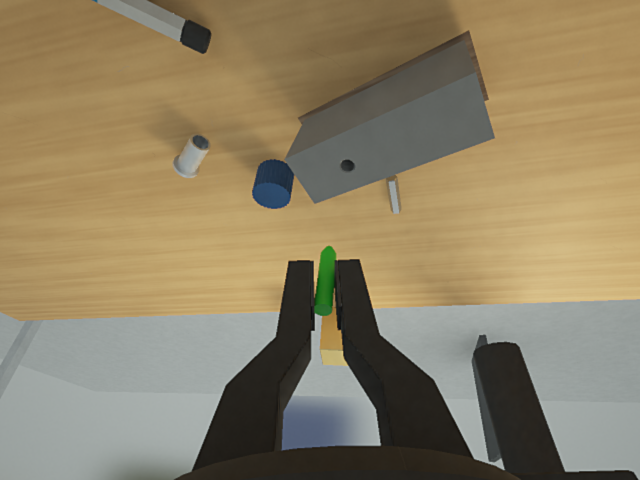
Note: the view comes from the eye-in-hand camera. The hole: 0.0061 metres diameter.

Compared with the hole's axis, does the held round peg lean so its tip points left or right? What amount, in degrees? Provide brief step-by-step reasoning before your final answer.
Tip at [329, 248]
20 mm back along its center line: [324, 290]
If it were straight, that would be at [318, 291]
The difference has a component of 5.9 px right
At about 3.16 px/mm, that's 5.9 / 3.16 = 1.9 mm
Its back end leans asin(1.9 / 20) = 5° that way, so its tip points left
So: Left, 5°

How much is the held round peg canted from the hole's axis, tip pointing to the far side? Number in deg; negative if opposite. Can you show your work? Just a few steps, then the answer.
Tip at [329, 248]
20 mm back along its center line: [324, 290]
If it were straight, that would be at [318, 291]
The difference has a component of 2.5 px to the near side
At about 1.97 px/mm, that's 2.5 / 1.97 = 1.3 mm
Its back end leans asin(1.3 / 20) = 4° that way, so its tip points to the far side
So: +4

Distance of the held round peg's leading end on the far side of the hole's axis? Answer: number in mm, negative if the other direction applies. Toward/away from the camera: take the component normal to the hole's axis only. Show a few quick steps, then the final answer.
Tip at [329, 248], hole at [347, 166]
Gap along the axis ≈ 45.7 mm
Pushed straight in, it lands at [346, 178]
Its miss has a component of 12.0 px to the far side
Scale that way ≈ 1.94 px/mm
Offset = 12.0 / 1.94 = 6.2 mm
So: +6.2
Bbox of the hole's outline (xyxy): [340, 159, 354, 172]
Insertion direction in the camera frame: [0.19, -0.67, 0.72]
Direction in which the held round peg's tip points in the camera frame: [0.09, -0.64, 0.76]
